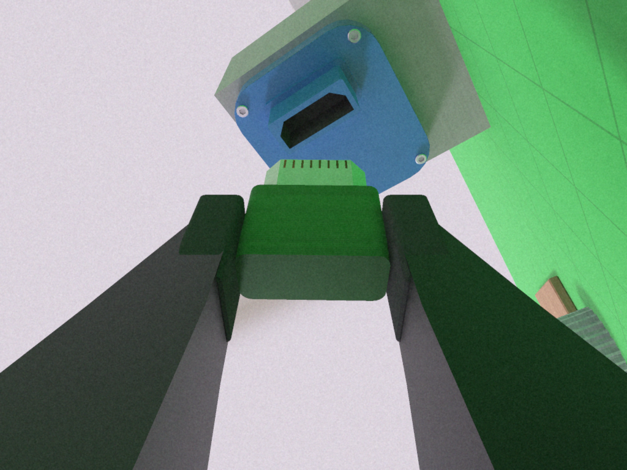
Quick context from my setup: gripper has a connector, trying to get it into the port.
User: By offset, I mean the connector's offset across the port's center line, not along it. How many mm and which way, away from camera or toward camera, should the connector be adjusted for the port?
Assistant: 0.8 mm away from the camera.

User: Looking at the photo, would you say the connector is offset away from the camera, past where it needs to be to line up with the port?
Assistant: No

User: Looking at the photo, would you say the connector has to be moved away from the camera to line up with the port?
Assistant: Yes

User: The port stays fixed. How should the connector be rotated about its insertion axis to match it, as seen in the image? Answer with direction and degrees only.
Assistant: counterclockwise 33 degrees

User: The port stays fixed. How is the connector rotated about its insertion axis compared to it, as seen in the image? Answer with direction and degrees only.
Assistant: clockwise 33 degrees

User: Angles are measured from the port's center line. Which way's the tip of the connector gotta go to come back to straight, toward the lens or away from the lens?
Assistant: Away

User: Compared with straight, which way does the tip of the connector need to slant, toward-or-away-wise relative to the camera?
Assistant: Away from the camera

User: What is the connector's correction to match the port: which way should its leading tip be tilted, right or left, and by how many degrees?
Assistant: Left, 3 degrees
